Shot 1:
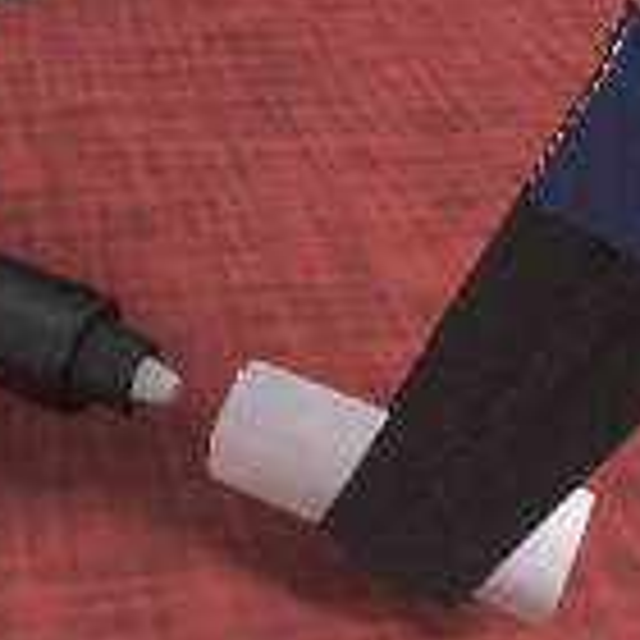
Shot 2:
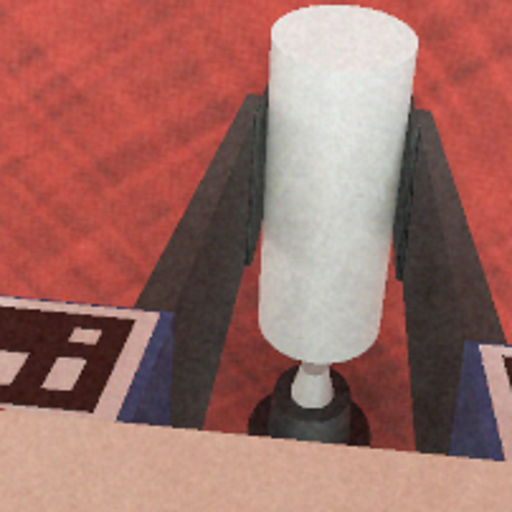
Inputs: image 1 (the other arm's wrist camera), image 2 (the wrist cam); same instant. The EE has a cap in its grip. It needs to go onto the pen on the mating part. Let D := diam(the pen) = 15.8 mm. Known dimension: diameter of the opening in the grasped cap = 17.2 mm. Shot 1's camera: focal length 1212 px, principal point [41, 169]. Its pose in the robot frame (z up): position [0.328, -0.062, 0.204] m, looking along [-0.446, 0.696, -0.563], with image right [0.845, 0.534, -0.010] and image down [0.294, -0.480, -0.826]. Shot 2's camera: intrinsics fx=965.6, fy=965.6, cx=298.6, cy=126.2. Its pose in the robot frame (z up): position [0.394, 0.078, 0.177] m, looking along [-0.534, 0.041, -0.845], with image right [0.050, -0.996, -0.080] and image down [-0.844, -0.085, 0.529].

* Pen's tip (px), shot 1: [175, 392]
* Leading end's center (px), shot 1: [234, 417]
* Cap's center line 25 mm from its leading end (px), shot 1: [376, 478]
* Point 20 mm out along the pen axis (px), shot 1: [282, 437]
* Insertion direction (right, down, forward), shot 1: [-0.85, -0.29, 0.45]
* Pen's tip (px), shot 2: [314, 366]
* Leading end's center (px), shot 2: [319, 319]
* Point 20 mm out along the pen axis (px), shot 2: [321, 281]
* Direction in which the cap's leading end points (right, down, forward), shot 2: [-0.06, 0.84, 0.53]
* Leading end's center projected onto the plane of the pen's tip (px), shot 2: [315, 366]
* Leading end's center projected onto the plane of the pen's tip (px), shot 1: [175, 392]
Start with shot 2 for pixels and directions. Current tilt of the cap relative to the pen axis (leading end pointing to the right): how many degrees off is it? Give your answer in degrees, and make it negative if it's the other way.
0
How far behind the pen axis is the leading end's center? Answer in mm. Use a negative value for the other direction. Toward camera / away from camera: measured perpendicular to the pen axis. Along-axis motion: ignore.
0
